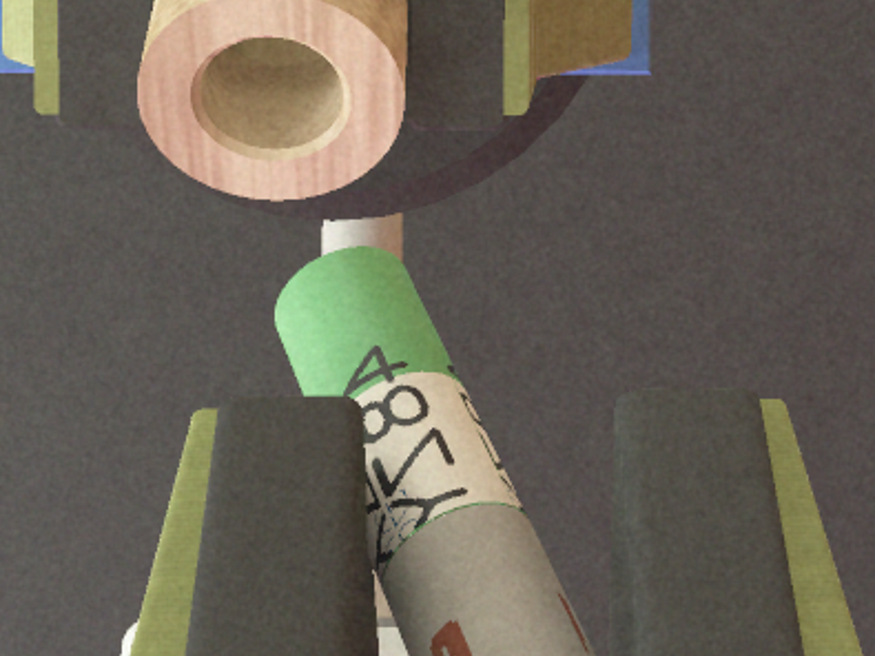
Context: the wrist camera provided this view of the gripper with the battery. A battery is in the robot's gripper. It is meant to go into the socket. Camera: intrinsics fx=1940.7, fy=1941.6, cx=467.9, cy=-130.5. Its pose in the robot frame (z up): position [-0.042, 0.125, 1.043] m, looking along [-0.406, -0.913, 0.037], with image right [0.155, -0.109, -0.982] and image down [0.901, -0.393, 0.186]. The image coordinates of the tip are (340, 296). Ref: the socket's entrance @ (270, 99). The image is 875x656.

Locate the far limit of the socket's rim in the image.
(266, 154)

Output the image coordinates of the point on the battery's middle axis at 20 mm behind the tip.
(432, 502)

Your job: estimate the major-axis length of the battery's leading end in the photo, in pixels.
135

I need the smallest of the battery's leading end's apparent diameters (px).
90

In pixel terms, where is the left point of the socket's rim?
(198, 93)

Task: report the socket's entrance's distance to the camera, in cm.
16.7 cm

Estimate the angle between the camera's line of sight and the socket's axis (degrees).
39

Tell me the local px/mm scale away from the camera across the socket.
9.2

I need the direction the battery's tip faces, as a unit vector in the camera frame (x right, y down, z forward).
[-0.36, -0.52, 0.77]

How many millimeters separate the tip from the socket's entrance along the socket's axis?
23 mm

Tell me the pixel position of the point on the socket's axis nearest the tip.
(246, 297)

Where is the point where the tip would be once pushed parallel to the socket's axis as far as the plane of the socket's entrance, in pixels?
(354, 98)

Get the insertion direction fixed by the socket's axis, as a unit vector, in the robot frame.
[-0.83, -0.56, -0.06]

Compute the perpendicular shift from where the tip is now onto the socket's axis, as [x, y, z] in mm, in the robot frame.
[-1.0, 0.7, 7.0]

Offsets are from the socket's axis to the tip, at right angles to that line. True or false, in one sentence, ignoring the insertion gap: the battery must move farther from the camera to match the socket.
True, it must move farther from the camera.

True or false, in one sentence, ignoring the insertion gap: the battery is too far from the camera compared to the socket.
False, it is not too far from the camera.

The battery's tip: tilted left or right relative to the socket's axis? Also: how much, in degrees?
21 degrees left

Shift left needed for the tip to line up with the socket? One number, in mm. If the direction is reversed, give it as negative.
7

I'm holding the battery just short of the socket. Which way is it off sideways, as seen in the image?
Right.
